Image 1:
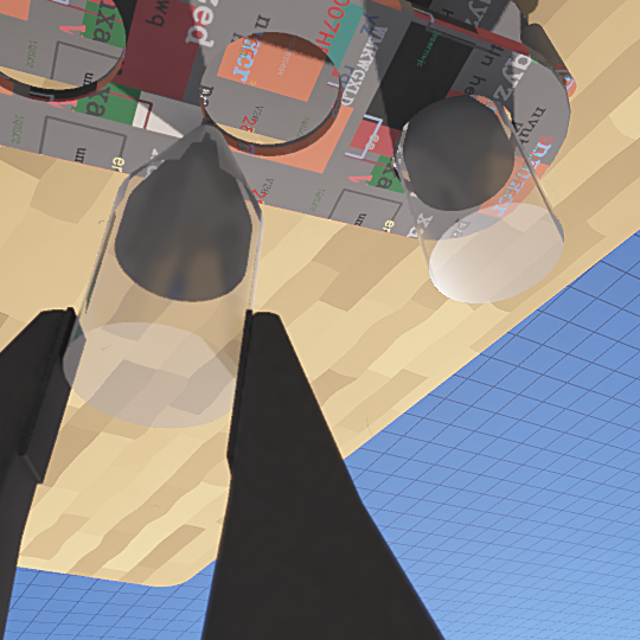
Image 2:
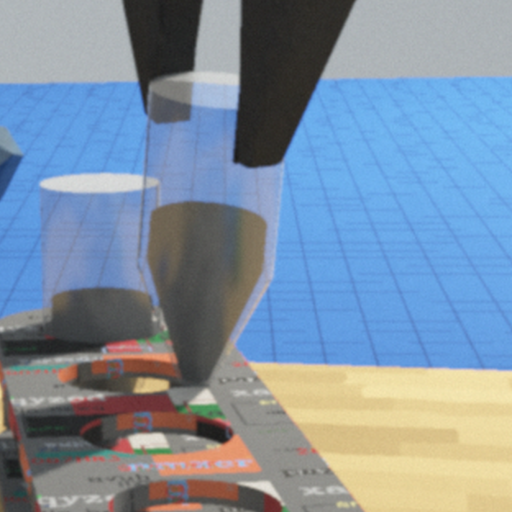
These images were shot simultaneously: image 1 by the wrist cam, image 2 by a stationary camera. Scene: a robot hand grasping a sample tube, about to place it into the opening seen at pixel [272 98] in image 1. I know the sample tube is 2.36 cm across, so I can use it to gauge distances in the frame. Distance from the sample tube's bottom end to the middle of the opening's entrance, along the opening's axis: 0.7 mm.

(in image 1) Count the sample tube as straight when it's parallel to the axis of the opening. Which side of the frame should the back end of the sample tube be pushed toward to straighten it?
Right

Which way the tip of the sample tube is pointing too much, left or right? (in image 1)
It points too much to the right.

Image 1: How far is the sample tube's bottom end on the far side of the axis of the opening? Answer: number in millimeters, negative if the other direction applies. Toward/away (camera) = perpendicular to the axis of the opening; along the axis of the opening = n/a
6.9

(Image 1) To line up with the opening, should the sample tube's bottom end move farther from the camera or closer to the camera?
closer

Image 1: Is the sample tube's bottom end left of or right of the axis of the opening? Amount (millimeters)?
12.0 mm left

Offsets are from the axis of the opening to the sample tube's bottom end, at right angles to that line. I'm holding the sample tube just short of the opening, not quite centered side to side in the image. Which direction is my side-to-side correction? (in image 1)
Rightward.
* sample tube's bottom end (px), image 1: (207, 139)
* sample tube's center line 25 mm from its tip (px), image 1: (186, 234)
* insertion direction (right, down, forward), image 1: [-0.17, -0.75, 0.64]
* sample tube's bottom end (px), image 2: (194, 380)
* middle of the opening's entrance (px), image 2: (126, 374)
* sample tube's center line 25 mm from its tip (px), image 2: (206, 248)
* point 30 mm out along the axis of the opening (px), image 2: (123, 211)
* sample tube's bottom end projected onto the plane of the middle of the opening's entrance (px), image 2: (194, 384)
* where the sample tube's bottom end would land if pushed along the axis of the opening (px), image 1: (207, 136)
